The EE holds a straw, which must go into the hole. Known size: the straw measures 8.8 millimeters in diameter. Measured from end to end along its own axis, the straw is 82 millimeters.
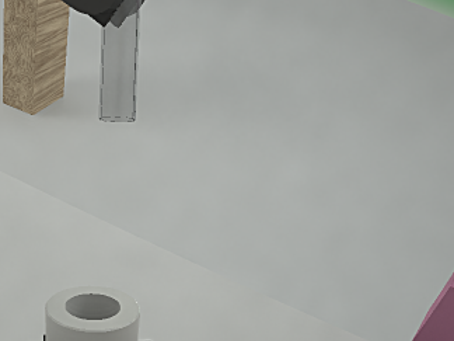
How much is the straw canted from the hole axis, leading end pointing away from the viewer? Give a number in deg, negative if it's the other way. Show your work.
If it were straight, the straw would be seen about 81° from end-on
It's seen about 81° from end-on
Its tail end leans 81 - 81 = 0°
Answer: 0
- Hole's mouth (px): (92, 306)
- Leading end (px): (117, 119)
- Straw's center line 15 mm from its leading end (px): (119, 56)
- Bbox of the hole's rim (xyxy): [64, 293, 120, 320]
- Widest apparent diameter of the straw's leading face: 37 px
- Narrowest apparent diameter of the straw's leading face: 6 px
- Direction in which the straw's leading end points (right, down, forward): [-0.04, 0.97, 0.24]
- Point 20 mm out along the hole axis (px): (94, 236)
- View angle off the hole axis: 61°
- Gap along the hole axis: 49.8 mm
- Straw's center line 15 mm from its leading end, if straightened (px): (119, 56)
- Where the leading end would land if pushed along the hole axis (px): (109, 307)
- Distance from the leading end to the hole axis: 4.3 mm
